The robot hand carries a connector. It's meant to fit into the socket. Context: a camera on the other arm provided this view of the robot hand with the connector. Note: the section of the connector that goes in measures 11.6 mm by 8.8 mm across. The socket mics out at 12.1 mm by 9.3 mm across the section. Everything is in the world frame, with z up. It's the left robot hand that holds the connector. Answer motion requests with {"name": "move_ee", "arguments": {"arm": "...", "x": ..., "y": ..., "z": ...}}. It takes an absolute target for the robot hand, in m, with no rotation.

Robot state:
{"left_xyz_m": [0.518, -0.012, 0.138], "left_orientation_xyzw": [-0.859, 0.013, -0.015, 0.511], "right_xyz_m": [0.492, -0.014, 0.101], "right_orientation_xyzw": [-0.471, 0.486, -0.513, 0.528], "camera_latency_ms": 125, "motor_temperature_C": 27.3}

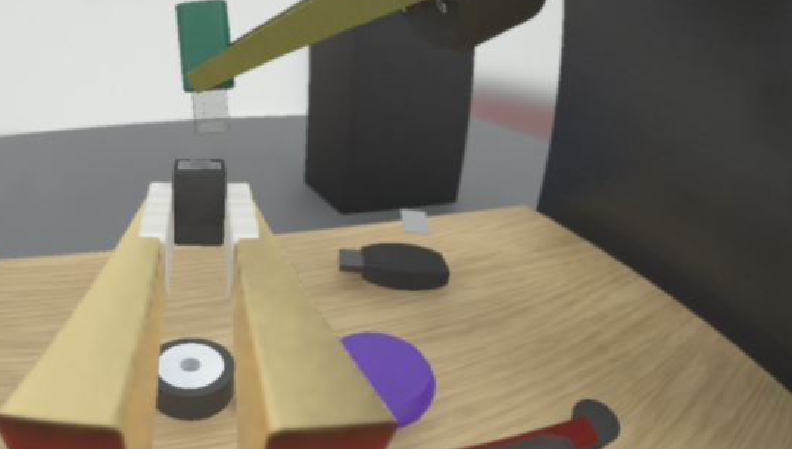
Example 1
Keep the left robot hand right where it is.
{"name": "move_ee", "arguments": {"arm": "left", "x": 0.518, "y": -0.012, "z": 0.138}}
